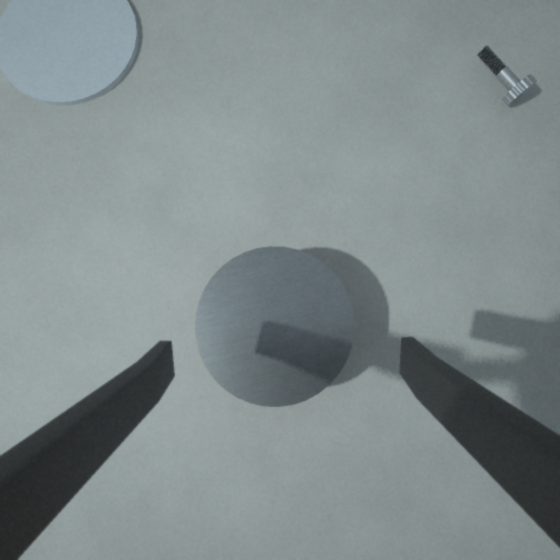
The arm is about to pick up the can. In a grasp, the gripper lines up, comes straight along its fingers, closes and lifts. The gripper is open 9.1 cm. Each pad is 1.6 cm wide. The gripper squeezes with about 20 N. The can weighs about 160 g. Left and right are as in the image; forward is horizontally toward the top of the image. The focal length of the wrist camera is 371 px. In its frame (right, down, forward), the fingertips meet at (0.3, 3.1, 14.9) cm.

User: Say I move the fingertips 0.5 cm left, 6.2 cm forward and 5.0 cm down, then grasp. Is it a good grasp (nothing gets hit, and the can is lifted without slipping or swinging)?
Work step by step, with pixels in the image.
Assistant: Open fingertips: (195, 238) and (358, 235)
Their height above the table: 3.2 cm
Way in: clear.
The fingers overlap it by 0.7 cm from their tips.
They only catch its edge, so the first finger pushes it aside.
Answer: No

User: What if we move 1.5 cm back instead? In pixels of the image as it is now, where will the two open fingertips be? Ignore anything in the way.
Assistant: (172, 396) and (401, 393)

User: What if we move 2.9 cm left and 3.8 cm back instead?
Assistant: (95, 459) and (328, 456)

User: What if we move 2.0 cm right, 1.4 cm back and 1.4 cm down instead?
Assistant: (227, 388) and (437, 385)
